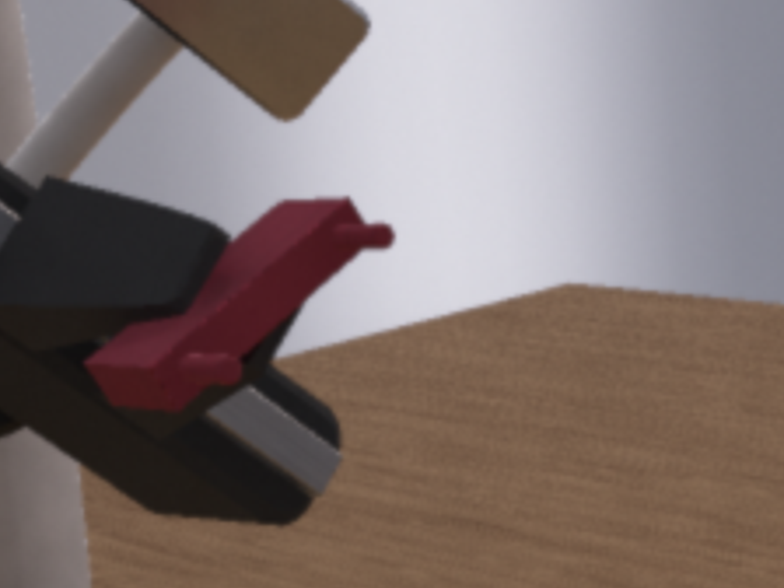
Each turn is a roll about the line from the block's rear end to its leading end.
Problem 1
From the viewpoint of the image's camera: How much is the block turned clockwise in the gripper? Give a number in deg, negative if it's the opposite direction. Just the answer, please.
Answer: 19

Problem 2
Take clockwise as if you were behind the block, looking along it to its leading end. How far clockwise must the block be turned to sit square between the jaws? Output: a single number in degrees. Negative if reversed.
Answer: 19

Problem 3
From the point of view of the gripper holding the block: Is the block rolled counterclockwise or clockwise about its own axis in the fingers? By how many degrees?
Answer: 19° counterclockwise
